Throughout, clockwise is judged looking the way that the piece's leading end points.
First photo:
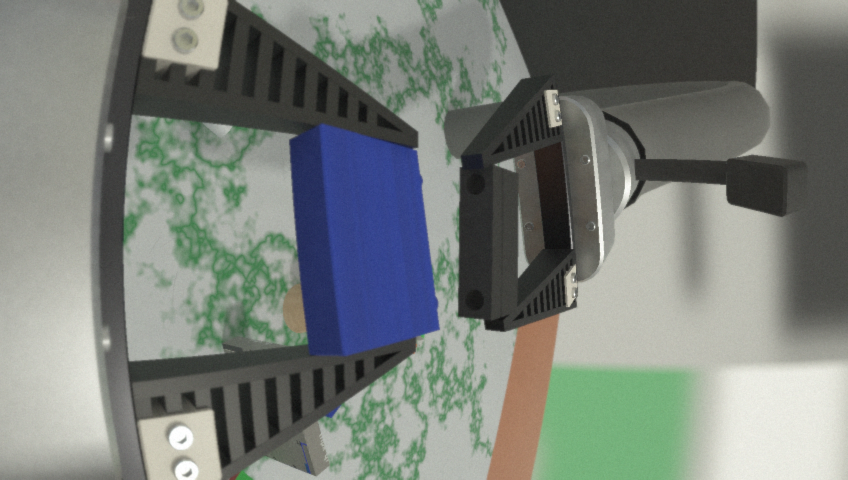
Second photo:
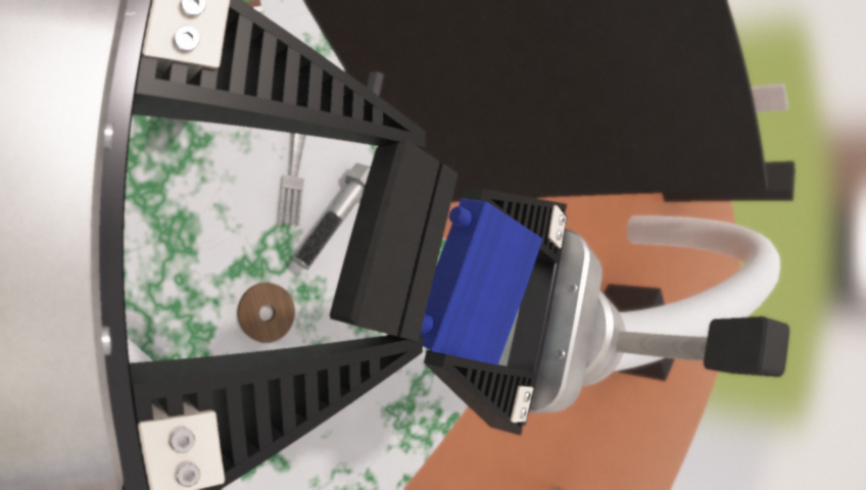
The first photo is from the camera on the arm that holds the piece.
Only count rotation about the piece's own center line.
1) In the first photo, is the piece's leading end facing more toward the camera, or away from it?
away

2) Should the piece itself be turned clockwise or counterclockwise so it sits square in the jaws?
clockwise

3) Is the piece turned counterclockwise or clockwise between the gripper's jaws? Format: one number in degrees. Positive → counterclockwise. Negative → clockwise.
9.5
